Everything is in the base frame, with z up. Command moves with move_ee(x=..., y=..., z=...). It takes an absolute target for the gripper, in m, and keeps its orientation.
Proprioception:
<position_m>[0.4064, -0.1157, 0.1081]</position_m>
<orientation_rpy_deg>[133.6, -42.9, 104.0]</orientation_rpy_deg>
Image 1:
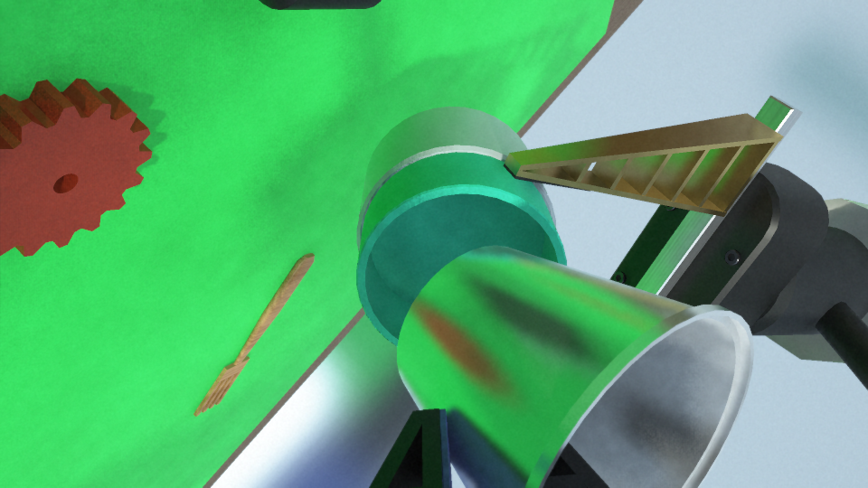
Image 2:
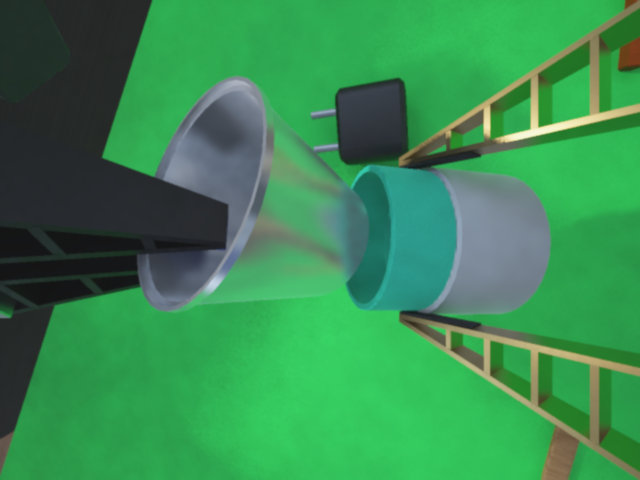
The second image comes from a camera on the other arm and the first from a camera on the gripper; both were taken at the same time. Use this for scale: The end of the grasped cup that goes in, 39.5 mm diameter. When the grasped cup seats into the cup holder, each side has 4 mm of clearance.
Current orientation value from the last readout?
[133.6, -42.9, 104.0]
